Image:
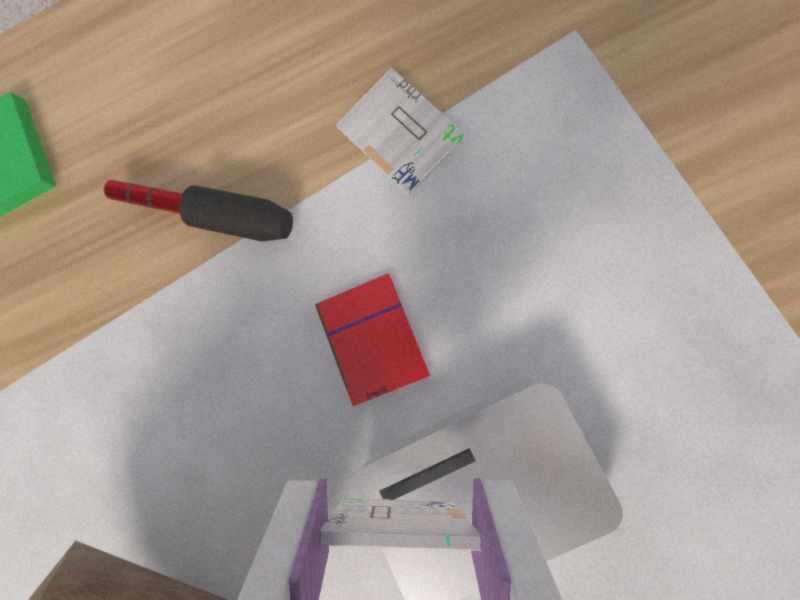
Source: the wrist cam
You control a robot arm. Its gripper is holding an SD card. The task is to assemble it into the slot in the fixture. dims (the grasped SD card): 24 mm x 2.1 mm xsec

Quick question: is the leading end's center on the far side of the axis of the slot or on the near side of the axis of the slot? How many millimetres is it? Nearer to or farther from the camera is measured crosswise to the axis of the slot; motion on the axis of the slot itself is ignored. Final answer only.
4 mm to the far side
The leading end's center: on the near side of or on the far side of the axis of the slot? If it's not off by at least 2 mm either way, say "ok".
Far side
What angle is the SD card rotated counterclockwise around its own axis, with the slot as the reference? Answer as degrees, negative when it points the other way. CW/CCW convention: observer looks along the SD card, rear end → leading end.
-28
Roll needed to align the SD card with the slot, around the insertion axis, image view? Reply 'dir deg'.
ccw 28
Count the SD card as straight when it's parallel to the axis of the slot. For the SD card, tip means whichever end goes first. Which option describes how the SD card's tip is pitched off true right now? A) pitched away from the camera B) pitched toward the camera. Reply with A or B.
A
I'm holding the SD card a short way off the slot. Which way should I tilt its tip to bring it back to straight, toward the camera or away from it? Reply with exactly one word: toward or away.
toward
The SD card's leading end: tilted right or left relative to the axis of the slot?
Left
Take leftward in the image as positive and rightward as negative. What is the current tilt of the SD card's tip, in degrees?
5°
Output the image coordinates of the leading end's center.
(397, 505)
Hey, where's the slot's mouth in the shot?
(426, 476)
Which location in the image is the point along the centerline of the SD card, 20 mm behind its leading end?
(399, 523)
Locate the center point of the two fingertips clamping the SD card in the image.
(399, 514)
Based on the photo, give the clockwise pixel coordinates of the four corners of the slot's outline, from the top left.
(378, 490), (469, 447), (476, 461), (384, 504)
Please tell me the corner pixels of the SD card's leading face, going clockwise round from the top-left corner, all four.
(343, 498), (452, 501), (452, 512), (342, 508)
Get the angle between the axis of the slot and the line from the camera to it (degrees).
18
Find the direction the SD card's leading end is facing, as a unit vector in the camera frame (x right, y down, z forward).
[-0.02, 0.29, 0.96]
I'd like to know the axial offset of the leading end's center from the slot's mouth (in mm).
14
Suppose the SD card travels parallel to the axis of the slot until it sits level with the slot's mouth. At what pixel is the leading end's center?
(406, 483)
